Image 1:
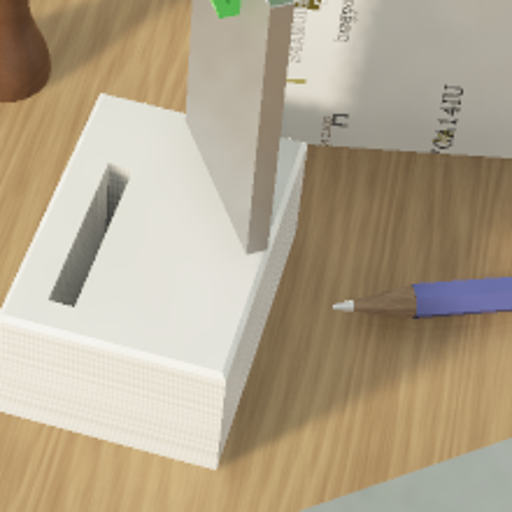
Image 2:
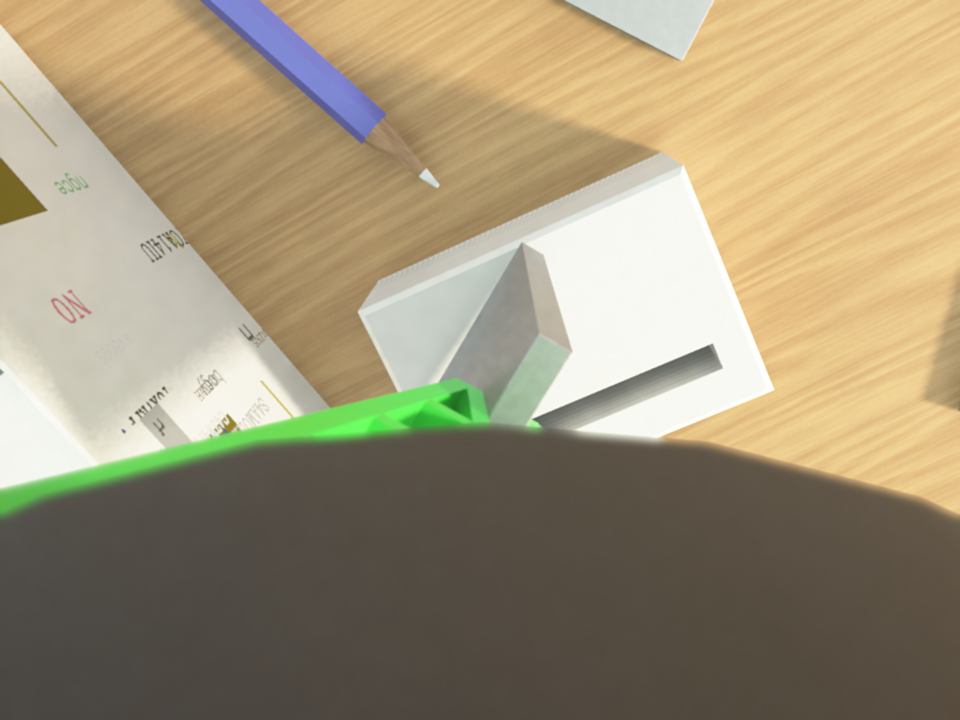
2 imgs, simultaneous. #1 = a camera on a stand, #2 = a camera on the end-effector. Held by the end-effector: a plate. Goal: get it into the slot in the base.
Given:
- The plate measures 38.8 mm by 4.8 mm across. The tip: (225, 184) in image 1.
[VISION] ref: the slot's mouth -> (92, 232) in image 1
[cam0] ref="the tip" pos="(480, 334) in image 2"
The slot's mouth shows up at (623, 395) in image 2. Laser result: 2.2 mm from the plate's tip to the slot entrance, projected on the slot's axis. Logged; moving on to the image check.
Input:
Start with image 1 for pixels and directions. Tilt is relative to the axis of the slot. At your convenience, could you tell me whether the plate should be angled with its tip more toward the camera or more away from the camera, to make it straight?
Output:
Toward
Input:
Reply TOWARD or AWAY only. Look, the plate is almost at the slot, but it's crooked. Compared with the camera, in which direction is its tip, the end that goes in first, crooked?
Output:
AWAY
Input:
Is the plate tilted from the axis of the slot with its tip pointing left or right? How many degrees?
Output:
0.6° right
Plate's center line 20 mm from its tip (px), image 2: (479, 362)
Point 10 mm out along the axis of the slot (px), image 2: (627, 412)
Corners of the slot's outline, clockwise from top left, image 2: (524, 421), (713, 342), (723, 368), (536, 446)
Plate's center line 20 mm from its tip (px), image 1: (230, 120)
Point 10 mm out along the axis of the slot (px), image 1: (92, 200)
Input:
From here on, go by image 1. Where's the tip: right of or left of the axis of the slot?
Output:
Right
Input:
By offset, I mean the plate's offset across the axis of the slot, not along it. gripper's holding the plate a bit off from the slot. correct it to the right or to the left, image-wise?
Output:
to the left
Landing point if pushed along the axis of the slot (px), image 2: (481, 331)
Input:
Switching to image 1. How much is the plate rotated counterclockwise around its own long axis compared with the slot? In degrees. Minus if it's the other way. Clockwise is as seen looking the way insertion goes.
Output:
35.2
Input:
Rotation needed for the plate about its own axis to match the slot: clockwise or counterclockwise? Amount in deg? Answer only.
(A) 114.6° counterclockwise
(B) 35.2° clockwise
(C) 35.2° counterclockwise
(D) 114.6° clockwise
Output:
B
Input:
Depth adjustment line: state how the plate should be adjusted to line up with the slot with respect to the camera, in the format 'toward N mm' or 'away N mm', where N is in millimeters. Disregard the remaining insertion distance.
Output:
toward 13.8 mm
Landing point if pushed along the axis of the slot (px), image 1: (224, 191)
